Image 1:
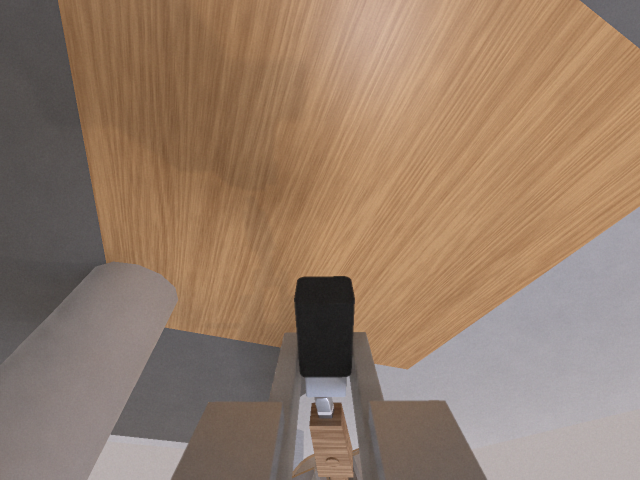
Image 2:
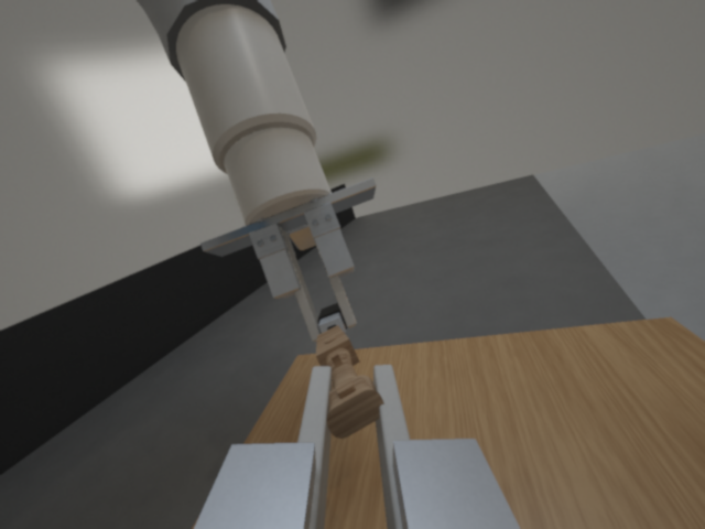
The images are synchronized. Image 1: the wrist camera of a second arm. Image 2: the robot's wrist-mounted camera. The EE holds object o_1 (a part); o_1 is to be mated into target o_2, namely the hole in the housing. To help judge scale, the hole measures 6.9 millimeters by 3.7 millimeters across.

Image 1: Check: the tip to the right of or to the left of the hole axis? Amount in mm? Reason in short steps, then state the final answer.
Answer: Tip at (321, 394), hole at (325, 383)
Gap along the axis ≈ 6.0 mm
Pushed straight in, it lands at (321, 383)
Its miss has a component of 4.3 px left
Scale that way ≈ 2.86 px/mm
Offset = 4.3 / 2.86 = 1.5 mm
Answer: left, 1.5 mm

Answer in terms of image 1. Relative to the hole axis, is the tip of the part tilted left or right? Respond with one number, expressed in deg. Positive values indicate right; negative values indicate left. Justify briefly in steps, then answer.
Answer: Tip at (321, 394)
50 mm back along its center line: (337, 468)
If it were straight, that would be at (323, 468)
The difference has a component of 13.5 px right
At about 2.26 px/mm, that's 13.5 / 2.26 = 6.0 mm
Its tail end leans asin(6.0 / 50) = 7° that way, so its tip points left
Answer: -7
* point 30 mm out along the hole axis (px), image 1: (326, 433)
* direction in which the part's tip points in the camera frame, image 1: [-0.14, -0.90, -0.41]
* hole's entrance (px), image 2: (332, 328)
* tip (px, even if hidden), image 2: (329, 332)
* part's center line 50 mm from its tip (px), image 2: (339, 364)
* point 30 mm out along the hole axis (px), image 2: (330, 346)
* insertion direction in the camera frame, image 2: [-0.05, -0.04, 1.00]
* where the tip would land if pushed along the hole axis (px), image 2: (329, 329)
